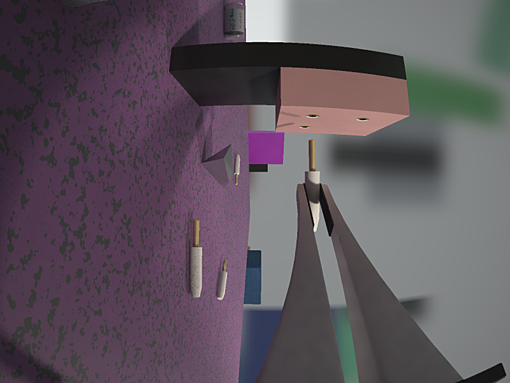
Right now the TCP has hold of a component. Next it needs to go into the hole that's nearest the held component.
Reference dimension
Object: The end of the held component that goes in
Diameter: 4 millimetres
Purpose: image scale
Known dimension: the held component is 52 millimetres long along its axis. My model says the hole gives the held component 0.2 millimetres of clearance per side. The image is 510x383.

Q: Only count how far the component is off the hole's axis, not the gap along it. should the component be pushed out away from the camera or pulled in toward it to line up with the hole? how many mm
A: pulled in toward the camera, 8.2 mm
